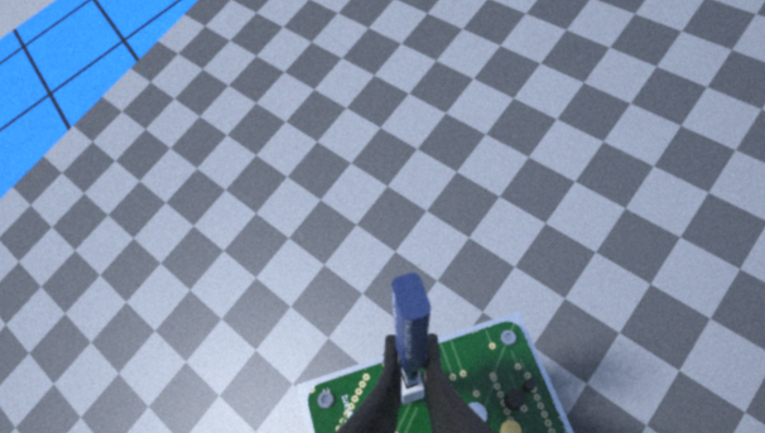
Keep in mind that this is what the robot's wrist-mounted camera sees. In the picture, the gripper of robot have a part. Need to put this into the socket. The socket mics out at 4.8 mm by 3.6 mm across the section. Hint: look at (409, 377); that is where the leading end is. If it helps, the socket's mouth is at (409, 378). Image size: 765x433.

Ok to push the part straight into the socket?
Yes. It's lined up and straight, so push it straight in.

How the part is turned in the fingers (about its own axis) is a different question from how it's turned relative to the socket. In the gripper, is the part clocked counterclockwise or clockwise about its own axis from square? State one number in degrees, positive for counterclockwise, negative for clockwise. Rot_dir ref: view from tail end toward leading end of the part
17

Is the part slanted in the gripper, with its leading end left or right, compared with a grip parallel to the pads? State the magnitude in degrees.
Left, 1°
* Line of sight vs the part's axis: 11°
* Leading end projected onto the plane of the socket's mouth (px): (409, 377)
